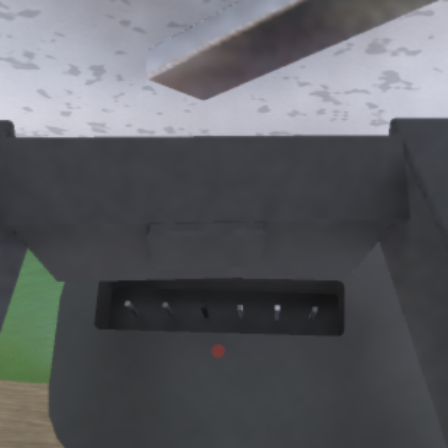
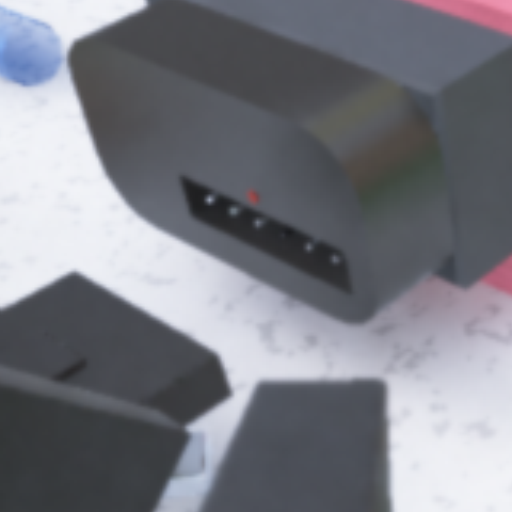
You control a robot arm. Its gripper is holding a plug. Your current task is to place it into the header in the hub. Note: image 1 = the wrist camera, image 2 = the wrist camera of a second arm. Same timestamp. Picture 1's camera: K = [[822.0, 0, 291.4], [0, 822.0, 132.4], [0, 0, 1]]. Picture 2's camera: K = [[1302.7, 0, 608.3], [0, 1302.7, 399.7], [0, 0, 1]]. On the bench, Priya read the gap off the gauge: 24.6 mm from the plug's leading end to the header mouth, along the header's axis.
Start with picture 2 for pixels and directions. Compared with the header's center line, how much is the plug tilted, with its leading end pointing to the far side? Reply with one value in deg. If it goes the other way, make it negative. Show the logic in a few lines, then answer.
Leading end at [151, 329]
10 mm back along its center line: [95, 363]
If it were straight, that would be at [97, 364]
The difference has a component of 1.2 px to the far side
At about 2.38 px/mm, that's 1.2 / 2.38 = 0.5 mm
Its tail end leans asin(0.5 / 10) = 3° that way, so its leading end points to the near side
=> -3
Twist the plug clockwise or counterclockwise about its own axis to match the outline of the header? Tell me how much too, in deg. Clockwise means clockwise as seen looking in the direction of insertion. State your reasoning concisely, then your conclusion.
Across its leading end, its midline runs from [142, 307] to [159, 351]
Matched to the header, that would run from [144, 308] to [158, 351]
So it's rolled about 4° counterclockwise
=> Clockwise, 4°
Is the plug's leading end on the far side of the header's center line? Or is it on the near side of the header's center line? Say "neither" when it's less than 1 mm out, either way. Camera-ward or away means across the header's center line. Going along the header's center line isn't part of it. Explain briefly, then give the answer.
Leading end at [151, 329], header at [263, 233]
Gap along the axis ≈ 24.6 mm
Pushed straight in, it lands at [270, 251]
Its miss has a component of 4.5 px to the far side
Scale that way ≈ 2.93 px/mm
Offset = 4.5 / 2.93 = 1.5 mm
=> Far side
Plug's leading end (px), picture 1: [207, 246]
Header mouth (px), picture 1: [220, 304]
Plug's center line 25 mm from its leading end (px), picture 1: [206, 190]
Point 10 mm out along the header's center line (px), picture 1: [217, 293]
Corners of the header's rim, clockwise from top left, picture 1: [99, 273], [344, 280], [344, 336], [93, 329]
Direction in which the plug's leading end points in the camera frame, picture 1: [-0.09, 0.36, 0.93]
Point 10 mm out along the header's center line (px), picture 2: [216, 263]
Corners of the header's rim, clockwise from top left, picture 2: [178, 173], [344, 251], [353, 296], [190, 216]
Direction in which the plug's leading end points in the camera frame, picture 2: [0.64, -0.53, 0.55]
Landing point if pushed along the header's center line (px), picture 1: [217, 283]
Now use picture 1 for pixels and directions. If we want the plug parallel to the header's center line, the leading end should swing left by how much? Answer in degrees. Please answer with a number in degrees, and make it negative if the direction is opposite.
-4
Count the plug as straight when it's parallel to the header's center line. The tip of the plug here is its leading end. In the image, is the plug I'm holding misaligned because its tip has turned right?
No
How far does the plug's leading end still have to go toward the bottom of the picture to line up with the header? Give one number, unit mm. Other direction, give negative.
3.4
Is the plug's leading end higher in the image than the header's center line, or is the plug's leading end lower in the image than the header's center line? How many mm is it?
Higher, 3.4 mm
